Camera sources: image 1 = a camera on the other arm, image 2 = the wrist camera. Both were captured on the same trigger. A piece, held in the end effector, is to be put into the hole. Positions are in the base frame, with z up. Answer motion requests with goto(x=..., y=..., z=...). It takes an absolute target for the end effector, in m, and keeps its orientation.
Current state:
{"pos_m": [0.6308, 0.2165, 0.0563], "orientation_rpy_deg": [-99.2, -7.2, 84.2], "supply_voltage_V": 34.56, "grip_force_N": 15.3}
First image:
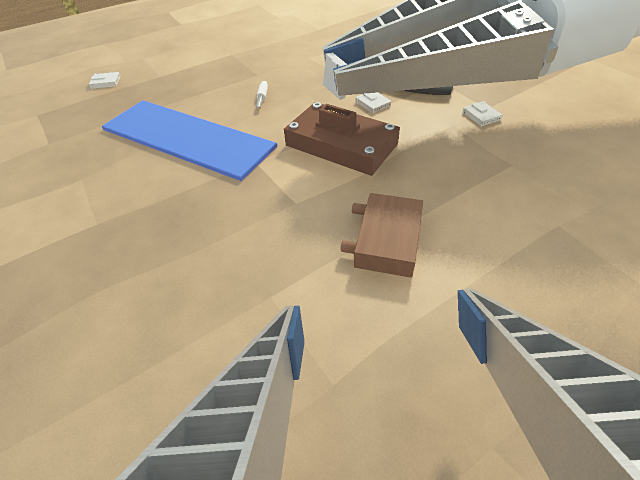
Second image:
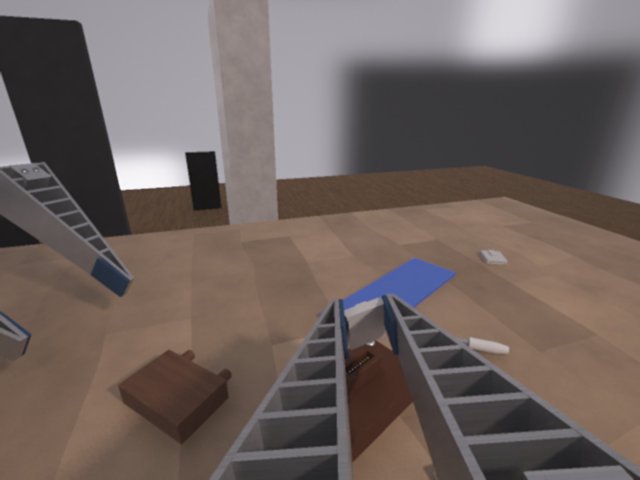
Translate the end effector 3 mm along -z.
goto(x=0.6308, y=0.2165, z=0.0533)
